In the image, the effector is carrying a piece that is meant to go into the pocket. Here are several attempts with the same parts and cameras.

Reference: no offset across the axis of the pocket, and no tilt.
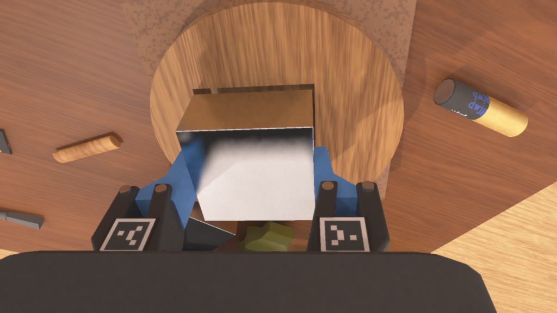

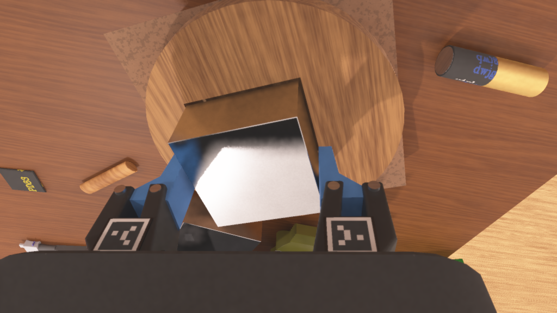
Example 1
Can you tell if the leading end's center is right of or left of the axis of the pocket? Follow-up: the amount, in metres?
0.000 m
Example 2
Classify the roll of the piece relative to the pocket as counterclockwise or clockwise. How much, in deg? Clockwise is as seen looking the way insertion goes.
0°
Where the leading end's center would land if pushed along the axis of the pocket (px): [258, 139]
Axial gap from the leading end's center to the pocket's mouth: 0.000 m

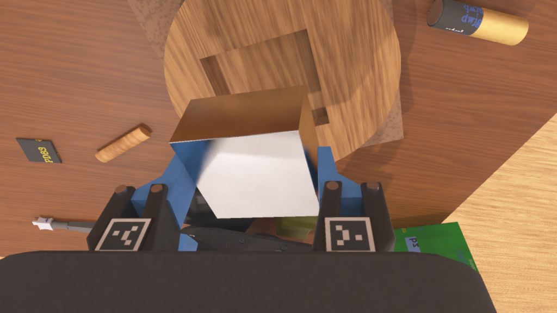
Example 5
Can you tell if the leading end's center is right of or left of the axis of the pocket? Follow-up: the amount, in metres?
Left, 0.001 m
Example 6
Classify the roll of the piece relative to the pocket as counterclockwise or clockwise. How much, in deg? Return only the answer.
Clockwise, 3°
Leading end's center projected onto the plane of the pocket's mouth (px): [265, 106]
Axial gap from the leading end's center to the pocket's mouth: 0.030 m

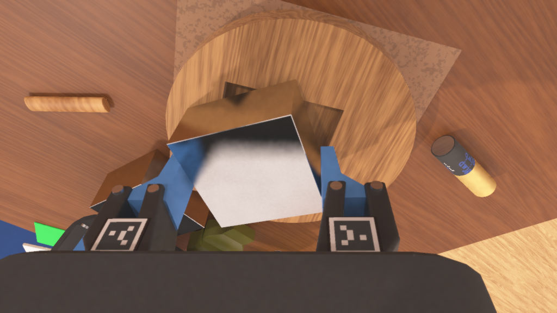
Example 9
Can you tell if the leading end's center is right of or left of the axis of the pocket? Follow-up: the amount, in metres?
Left, 0.006 m
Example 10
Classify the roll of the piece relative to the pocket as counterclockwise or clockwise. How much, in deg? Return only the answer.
Counterclockwise, 33°
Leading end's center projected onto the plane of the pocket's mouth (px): [260, 137]
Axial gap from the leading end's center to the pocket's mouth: 0.002 m

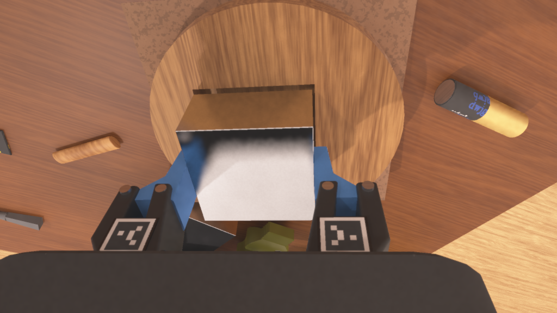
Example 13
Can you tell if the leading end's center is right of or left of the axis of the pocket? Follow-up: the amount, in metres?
0.000 m
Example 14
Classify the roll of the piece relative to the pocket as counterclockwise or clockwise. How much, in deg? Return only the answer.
0°
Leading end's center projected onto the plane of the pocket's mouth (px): [259, 136]
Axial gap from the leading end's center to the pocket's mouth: 0.003 m

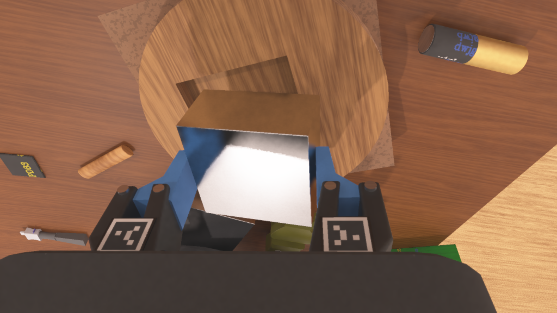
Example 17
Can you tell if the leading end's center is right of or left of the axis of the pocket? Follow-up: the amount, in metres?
Right, 0.011 m
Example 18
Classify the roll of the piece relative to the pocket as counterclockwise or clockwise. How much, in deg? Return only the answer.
Clockwise, 12°
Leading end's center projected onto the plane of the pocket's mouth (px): [267, 126]
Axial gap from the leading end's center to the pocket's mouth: 0.012 m

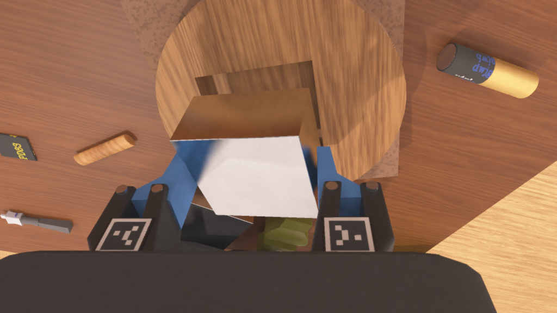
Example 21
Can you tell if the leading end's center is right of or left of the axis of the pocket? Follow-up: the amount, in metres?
Right, 0.001 m
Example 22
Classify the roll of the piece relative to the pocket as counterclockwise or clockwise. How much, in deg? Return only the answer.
Counterclockwise, 2°
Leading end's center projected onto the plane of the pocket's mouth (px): [266, 123]
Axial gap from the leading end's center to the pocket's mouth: 0.012 m

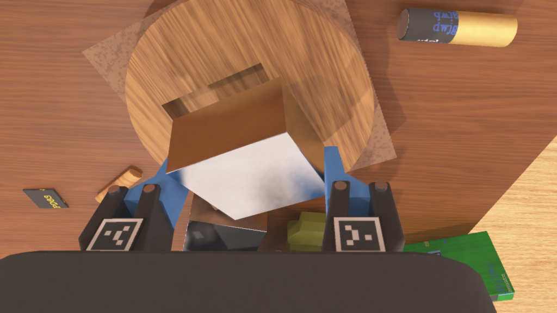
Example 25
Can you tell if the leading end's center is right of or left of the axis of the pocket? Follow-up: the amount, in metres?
Right, 0.009 m
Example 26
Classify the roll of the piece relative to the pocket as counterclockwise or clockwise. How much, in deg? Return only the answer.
0°
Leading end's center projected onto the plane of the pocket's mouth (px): [256, 122]
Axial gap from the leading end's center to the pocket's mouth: 0.010 m
